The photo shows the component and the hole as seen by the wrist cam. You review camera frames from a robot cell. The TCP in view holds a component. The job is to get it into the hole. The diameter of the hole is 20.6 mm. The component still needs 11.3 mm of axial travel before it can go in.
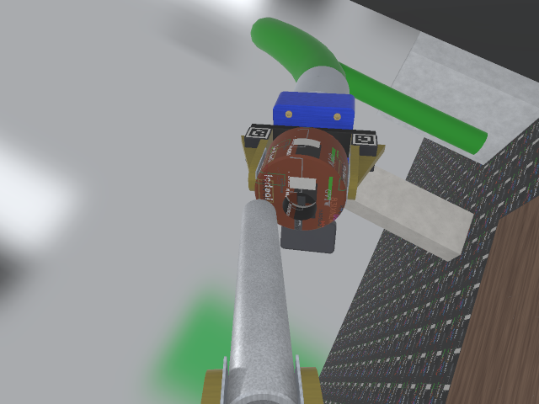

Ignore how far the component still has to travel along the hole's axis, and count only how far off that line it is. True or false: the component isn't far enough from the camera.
False
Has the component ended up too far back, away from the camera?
Yes
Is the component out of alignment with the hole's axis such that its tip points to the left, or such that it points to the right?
left
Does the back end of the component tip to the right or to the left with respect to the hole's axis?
right
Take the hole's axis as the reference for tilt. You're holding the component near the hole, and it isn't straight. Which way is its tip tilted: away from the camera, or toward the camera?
away
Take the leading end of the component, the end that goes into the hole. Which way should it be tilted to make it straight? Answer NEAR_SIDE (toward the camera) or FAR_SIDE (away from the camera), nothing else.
NEAR_SIDE
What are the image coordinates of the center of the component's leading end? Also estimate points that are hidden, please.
[259, 215]
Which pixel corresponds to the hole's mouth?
[299, 206]
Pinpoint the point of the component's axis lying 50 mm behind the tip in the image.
[259, 260]
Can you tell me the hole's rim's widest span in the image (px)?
35 px
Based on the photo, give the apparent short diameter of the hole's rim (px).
27 px
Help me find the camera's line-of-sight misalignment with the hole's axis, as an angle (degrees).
37 degrees
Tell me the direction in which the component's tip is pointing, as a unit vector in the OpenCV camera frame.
[-0.03, -0.40, 0.92]
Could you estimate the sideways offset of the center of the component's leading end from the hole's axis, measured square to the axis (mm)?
22.2 mm
